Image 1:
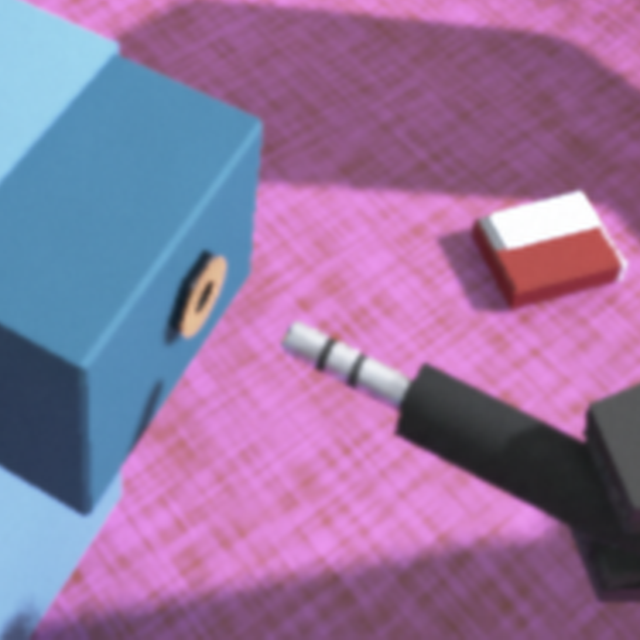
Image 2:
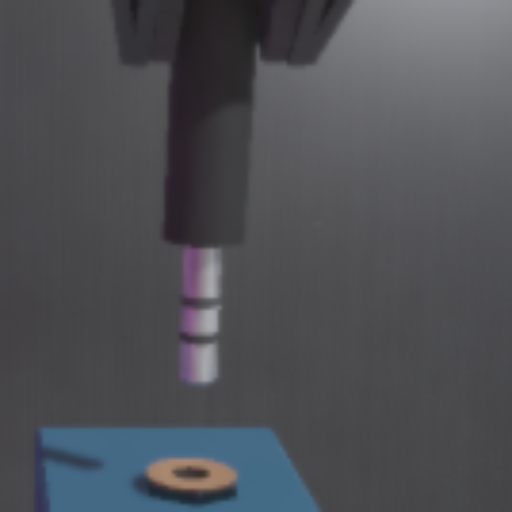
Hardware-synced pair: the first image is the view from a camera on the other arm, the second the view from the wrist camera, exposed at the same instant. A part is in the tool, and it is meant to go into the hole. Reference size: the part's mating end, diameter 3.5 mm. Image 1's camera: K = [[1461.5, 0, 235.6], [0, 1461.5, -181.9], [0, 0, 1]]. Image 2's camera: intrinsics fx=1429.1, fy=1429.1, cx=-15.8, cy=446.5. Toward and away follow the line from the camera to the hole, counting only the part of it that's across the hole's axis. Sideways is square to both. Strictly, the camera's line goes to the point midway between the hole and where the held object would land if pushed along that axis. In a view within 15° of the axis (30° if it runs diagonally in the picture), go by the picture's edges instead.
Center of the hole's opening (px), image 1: (204, 297)
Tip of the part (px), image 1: (286, 334)
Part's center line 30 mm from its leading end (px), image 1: (562, 476)
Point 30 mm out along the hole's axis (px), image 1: (467, 432)
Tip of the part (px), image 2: (196, 382)
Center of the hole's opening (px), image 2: (191, 473)
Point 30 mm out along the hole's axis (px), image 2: (206, 170)
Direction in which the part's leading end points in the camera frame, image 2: [0.00, 0.94, 0.33]
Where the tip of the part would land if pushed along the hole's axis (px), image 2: (191, 475)
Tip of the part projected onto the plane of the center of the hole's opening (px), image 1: (206, 293)
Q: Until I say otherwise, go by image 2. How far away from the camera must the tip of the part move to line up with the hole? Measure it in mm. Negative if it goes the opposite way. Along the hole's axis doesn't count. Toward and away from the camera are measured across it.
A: 0
